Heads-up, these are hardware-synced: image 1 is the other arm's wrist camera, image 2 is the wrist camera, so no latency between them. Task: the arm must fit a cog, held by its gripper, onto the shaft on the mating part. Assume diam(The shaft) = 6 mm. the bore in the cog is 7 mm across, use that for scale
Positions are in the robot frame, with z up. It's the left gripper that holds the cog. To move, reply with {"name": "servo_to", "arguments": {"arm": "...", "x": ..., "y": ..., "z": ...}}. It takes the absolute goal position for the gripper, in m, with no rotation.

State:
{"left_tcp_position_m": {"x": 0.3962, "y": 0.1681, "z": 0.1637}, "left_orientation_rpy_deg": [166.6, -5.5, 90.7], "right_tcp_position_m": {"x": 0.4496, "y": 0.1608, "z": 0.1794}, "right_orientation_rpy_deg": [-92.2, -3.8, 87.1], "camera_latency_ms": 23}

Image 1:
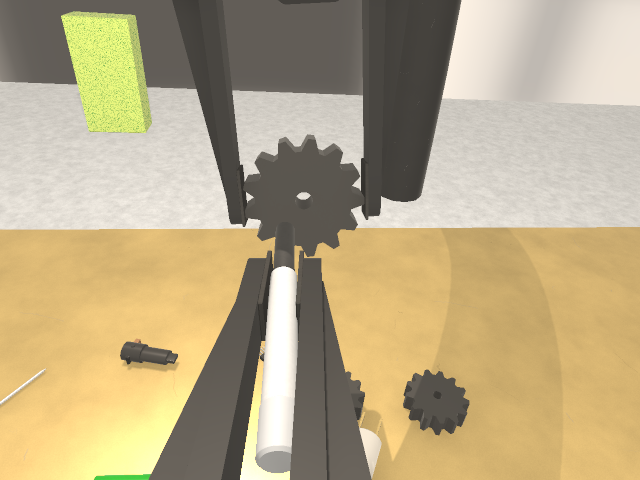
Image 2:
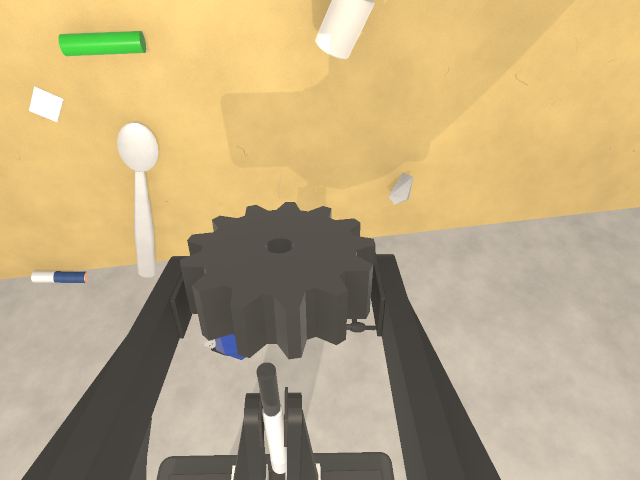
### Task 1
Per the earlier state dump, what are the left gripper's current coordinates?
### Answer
{"x": 0.3962, "y": 0.1681, "z": 0.1637}
